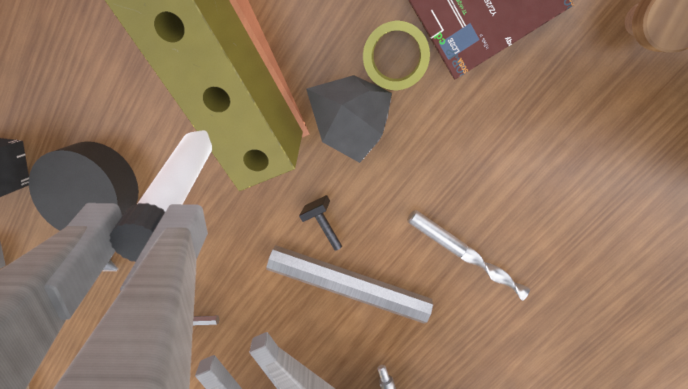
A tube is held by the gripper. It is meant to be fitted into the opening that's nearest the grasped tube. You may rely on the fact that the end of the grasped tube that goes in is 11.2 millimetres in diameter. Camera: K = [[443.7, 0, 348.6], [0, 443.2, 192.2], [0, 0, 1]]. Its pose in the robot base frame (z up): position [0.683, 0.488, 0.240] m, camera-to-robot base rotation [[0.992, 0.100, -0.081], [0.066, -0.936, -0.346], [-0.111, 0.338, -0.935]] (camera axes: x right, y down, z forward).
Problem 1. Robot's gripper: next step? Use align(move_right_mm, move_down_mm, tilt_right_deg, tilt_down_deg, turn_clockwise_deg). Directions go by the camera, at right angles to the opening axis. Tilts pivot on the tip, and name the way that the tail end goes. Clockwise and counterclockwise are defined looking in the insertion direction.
align(-0.1, -5.1, 0, 0, 0)
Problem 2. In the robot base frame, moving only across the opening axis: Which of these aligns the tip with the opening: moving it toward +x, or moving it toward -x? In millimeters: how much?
-x, 0.3 mm
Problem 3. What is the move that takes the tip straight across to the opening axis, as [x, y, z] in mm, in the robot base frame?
[-0.3, 5.0, 1.2]
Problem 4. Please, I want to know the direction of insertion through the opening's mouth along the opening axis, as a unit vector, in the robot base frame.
[-0.12, 0.23, -0.97]
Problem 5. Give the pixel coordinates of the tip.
[204, 133]
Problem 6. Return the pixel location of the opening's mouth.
[216, 99]
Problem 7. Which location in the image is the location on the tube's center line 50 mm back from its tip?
[159, 206]
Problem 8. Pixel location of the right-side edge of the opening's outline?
[230, 99]
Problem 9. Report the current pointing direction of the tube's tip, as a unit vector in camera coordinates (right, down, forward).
[0.00, -0.55, 0.83]
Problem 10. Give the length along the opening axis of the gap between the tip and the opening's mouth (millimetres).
22.9 mm
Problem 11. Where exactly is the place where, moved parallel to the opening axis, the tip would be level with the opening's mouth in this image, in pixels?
[218, 110]
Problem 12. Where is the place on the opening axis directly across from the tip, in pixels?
[201, 121]
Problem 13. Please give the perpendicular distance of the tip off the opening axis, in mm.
5.1 mm
